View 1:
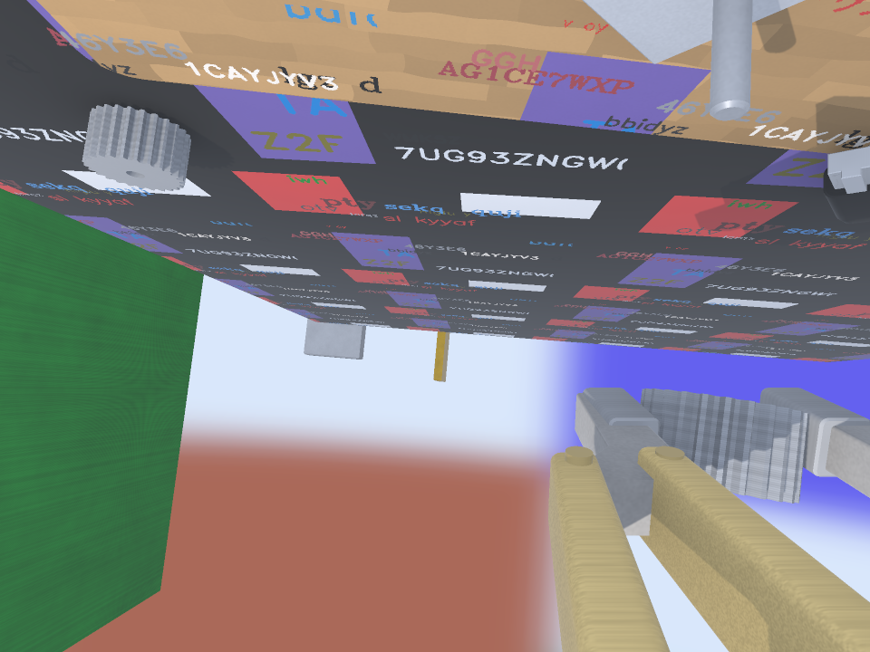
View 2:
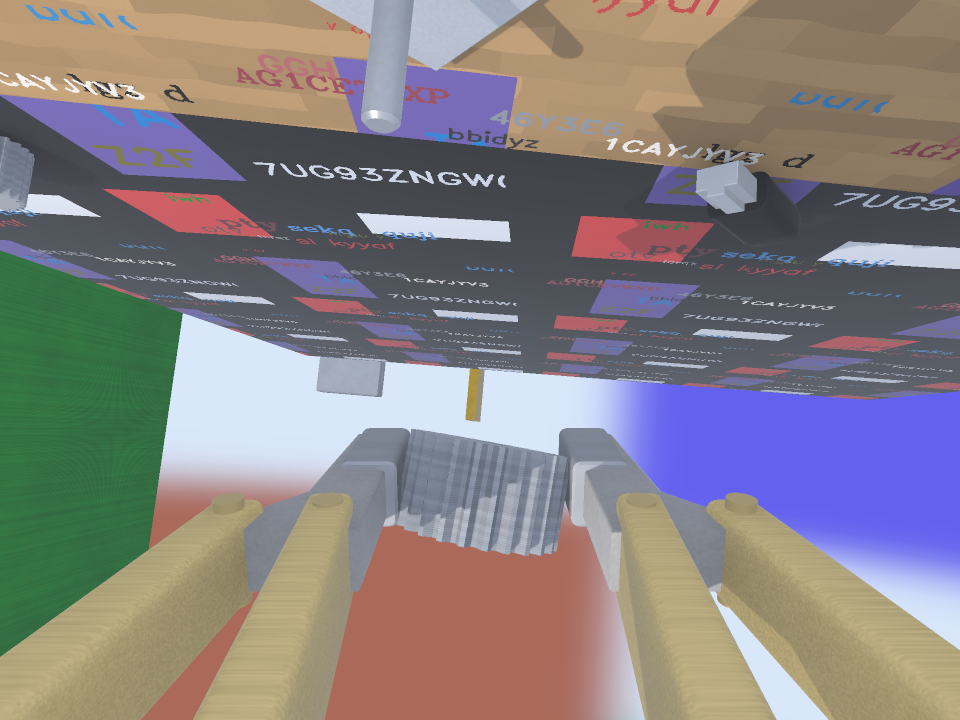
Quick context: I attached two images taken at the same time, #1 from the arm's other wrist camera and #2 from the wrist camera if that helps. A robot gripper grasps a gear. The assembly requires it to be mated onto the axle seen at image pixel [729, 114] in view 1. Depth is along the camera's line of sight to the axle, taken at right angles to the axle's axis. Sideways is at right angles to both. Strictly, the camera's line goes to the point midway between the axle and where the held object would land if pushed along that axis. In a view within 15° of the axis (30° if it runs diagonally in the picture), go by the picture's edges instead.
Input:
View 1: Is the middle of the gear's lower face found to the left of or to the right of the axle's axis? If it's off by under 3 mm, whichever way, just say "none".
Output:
none
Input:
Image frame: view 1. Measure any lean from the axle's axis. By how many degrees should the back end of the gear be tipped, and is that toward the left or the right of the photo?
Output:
5°, toward the right.
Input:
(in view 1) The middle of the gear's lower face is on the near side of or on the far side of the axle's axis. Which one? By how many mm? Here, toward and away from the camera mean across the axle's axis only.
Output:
far side, 44.6 mm
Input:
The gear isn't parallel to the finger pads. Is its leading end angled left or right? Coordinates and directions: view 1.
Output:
right
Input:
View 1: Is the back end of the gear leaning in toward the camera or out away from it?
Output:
toward
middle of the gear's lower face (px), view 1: (719, 401)
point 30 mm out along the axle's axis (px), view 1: (724, 298)
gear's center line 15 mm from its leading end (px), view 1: (711, 468)
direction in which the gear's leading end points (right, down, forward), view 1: [0.18, -0.98, 0.11]
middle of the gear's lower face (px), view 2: (491, 443)
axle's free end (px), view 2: (380, 125)
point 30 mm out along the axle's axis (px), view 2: (357, 329)
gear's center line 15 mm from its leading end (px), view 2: (477, 517)
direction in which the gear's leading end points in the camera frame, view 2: [0.18, -0.98, 0.11]
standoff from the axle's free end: 45.1 mm
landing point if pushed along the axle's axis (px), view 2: (509, 229)
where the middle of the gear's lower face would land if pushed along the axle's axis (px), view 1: (725, 207)
